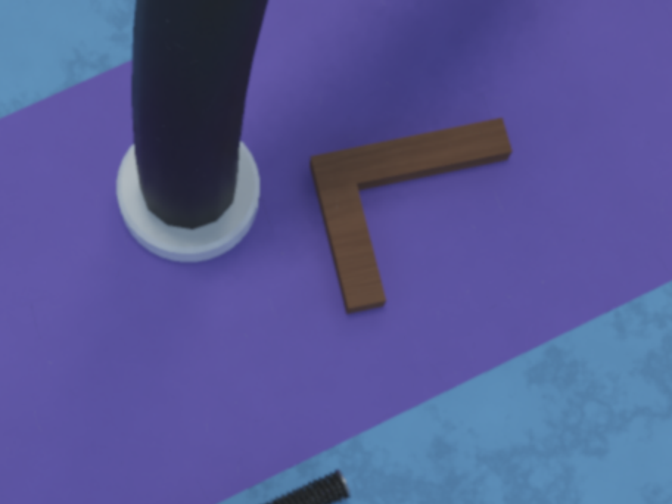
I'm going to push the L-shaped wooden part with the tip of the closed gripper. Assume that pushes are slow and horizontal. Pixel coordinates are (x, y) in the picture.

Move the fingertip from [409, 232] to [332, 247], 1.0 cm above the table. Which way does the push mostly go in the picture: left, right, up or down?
left

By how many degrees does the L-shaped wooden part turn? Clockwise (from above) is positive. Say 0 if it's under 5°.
17
